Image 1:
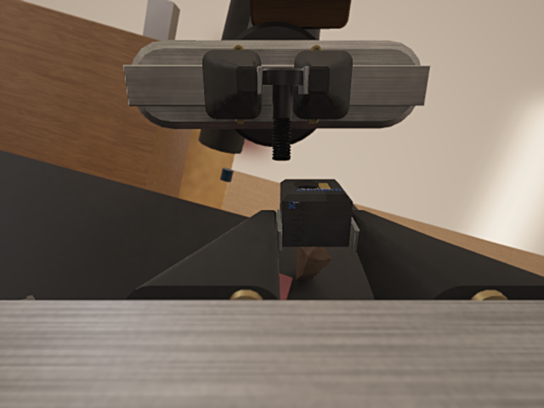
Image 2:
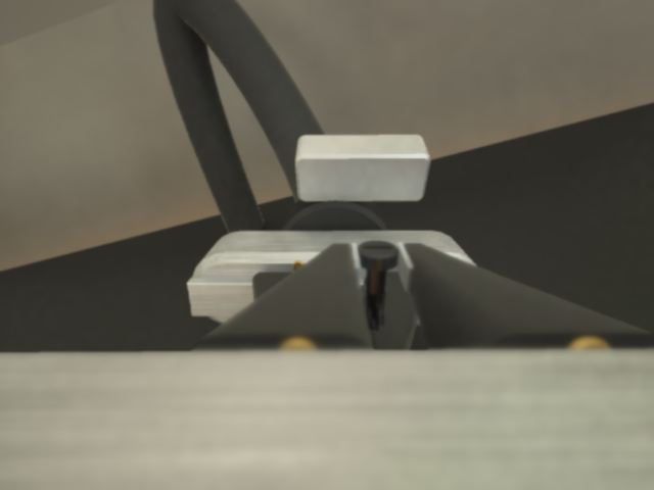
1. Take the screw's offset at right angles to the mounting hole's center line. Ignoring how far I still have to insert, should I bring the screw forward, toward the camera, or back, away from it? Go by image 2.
I should bring it forward.

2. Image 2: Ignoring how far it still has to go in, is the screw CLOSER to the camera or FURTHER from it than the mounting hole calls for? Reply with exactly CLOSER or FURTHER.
FURTHER

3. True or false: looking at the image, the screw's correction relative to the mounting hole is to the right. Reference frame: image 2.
False

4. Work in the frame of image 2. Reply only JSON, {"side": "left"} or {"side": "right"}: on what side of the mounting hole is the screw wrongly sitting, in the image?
{"side": "right"}
